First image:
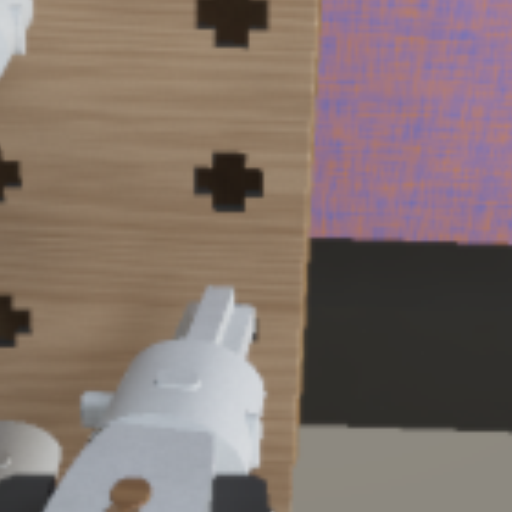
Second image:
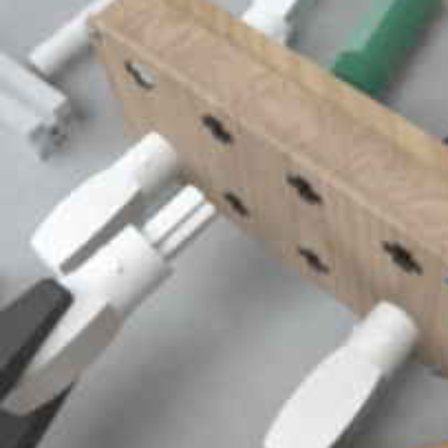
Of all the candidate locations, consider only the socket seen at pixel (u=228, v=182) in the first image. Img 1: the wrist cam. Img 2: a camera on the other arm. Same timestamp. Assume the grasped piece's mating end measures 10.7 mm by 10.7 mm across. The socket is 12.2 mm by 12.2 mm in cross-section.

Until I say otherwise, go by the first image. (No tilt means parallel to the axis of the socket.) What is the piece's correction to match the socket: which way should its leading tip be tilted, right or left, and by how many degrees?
Left, 9 degrees

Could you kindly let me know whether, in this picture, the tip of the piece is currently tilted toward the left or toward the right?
The tip is tilted toward the right.

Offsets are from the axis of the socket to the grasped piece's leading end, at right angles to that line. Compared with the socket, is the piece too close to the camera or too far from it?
Too far

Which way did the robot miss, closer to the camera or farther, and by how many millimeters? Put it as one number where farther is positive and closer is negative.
+13.0 mm

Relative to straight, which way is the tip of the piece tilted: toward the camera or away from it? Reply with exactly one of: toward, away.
away
